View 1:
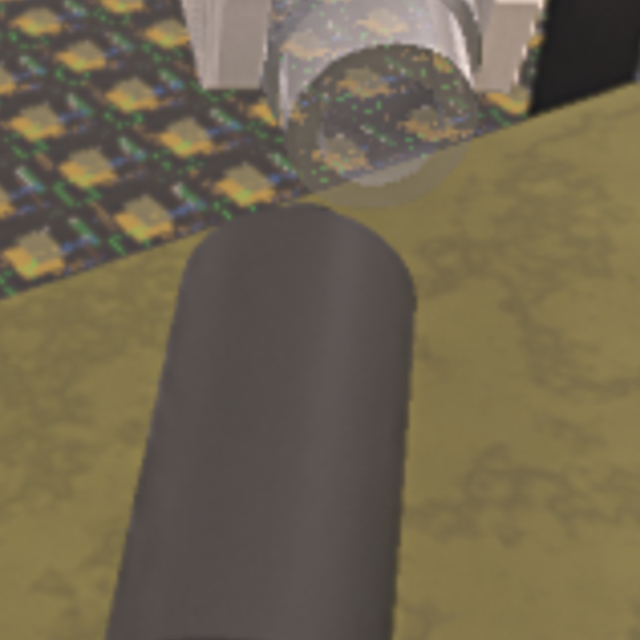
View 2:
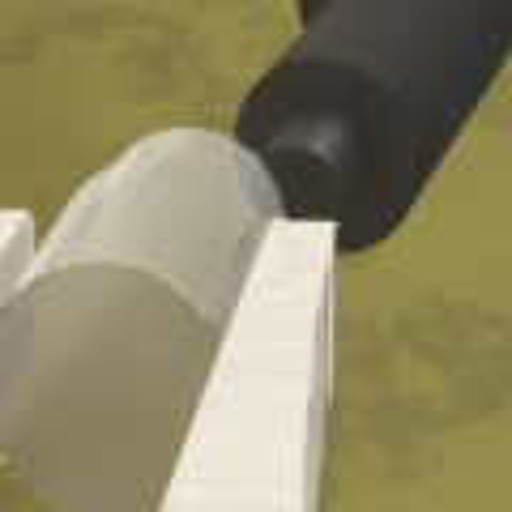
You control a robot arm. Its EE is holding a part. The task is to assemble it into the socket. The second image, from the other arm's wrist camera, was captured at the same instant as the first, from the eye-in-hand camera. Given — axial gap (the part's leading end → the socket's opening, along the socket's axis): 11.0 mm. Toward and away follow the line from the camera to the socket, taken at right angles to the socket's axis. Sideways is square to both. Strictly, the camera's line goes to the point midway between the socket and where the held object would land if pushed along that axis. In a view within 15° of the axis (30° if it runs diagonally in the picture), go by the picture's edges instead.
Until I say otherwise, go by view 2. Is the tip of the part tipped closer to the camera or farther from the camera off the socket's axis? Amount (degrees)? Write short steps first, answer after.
Tip at (297, 191)
30 mm back along its center line: (404, 52)
If it were straight, that would be at (357, 50)
The difference has a component of 21.7 px closer to the camera
At about 9.3 px/mm, that's 21.7 / 9.3 = 2.3 mm
Its tail end leans asin(2.3 / 30) = 4° that way, so its tip points farther from the camera
Answer: farther, 4 degrees
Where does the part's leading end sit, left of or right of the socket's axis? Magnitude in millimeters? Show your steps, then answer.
Tip at (297, 191), socket at (191, 222)
Gap along the axis ≈ 11.0 mm
Pushed straight in, it lands at (270, 255)
Its miss has a component of 85.7 px right
Scale that way ≈ 11.85 px/mm
Offset = 85.7 / 11.85 = 7.2 mm
Answer: right, 7.2 mm
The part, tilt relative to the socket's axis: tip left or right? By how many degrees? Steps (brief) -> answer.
Tip at (297, 191)
30 mm back along its center line: (404, 52)
If it were straight, that would be at (357, 50)
The difference has a component of 43.1 px right
At about 9.55 px/mm, that's 43.1 / 9.55 = 4.5 mm
Its tail end leans asin(4.5 / 30) = 9° that way, so its tip points left
Answer: left, 9 degrees
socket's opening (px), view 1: (381, 132)
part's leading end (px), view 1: (305, 243)
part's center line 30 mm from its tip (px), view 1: (262, 546)
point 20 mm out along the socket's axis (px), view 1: (407, 307)
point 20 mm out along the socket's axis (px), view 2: (247, 115)
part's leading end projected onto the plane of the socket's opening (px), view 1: (296, 152)
